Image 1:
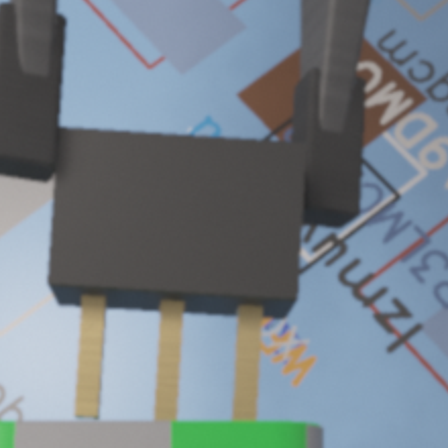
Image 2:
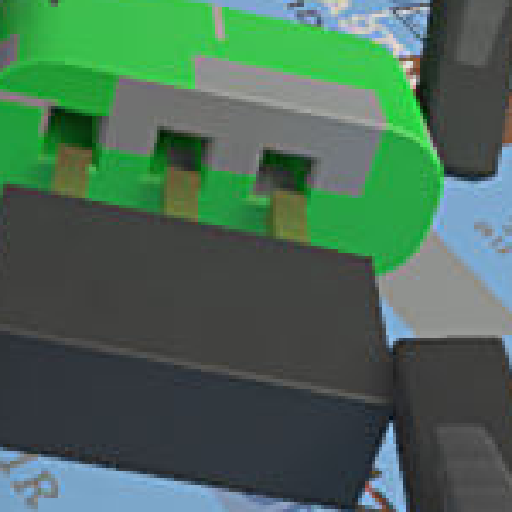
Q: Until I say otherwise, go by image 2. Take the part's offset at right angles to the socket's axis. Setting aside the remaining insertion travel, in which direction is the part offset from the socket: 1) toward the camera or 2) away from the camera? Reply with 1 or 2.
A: 2

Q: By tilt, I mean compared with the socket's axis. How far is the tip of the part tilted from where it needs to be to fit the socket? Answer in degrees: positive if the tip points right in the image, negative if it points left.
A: +3°

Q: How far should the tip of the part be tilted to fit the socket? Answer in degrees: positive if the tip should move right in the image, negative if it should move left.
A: -3°

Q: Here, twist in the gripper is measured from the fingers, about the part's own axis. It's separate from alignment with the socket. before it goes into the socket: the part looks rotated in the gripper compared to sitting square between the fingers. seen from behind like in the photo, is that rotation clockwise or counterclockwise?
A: clockwise
